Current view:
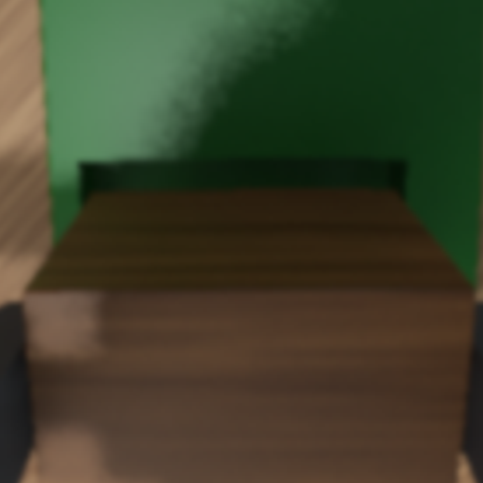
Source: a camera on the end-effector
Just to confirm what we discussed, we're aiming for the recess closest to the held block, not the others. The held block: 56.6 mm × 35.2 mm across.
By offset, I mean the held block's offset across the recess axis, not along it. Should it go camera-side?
Yes.

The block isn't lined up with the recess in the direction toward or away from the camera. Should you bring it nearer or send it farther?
Nearer

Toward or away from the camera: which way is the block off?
Away from the camera
